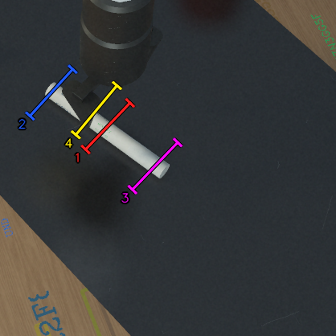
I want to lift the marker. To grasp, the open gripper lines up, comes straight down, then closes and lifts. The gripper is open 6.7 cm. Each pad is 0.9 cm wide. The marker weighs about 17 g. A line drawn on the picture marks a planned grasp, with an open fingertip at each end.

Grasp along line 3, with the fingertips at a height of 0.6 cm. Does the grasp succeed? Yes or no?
Yes
